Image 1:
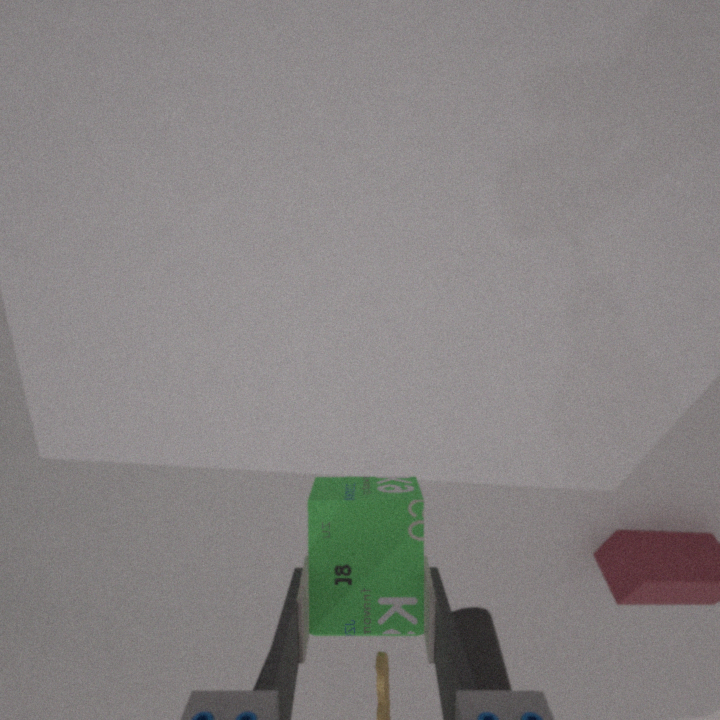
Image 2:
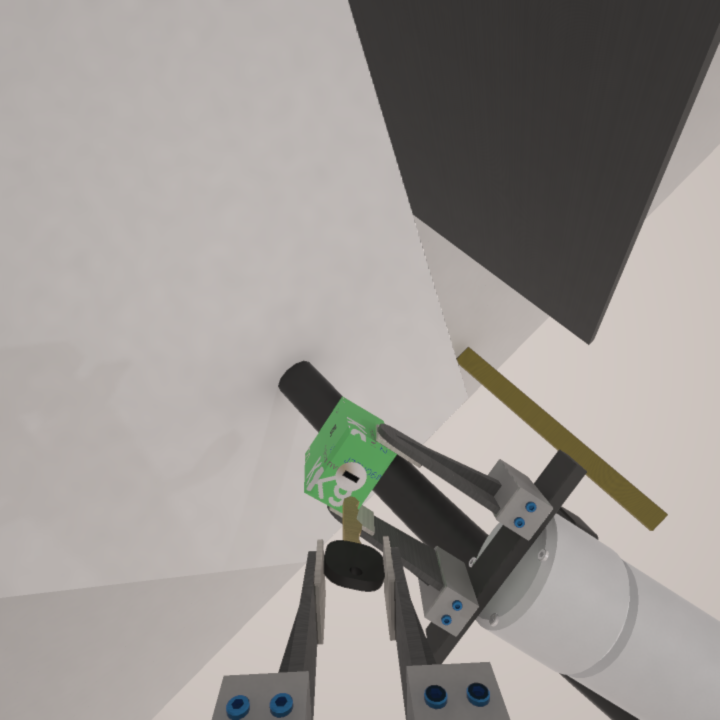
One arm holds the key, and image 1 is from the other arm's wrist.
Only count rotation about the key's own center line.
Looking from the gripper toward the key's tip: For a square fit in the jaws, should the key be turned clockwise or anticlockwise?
Anticlockwise
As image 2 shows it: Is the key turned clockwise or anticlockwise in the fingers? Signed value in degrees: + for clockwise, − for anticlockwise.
+16
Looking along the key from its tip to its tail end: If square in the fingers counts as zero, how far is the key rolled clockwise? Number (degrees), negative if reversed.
-16
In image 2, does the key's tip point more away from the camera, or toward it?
Away
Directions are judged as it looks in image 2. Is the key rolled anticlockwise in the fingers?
No
